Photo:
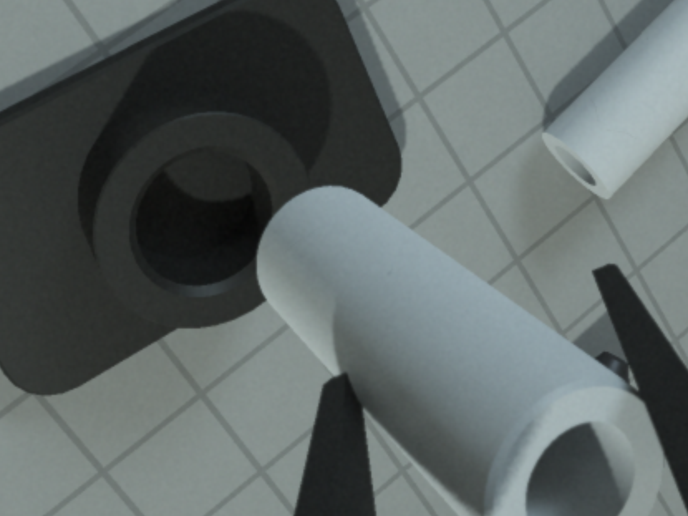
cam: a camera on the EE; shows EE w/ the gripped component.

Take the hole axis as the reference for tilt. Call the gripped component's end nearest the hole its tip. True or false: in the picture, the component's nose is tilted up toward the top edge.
False

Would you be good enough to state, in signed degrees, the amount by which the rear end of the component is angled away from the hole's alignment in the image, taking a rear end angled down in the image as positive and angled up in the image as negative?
-2°

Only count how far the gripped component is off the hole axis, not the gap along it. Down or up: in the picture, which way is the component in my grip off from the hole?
up

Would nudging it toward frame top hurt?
Yes

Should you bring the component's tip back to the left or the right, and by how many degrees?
The right, 2°

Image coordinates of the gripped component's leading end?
(323, 254)

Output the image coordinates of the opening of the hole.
(207, 222)

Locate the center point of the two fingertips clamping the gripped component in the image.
(474, 333)

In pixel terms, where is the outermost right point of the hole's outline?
(274, 212)

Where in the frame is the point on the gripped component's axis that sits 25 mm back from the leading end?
(401, 324)

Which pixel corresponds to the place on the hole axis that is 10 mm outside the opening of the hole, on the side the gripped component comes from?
(222, 242)

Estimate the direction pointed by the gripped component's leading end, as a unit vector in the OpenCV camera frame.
[-0.42, -0.12, 0.90]

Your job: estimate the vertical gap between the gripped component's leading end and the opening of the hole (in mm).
44

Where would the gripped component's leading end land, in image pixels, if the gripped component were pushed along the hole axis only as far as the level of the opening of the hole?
(237, 162)

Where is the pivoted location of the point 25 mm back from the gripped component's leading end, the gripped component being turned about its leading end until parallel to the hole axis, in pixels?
(394, 331)
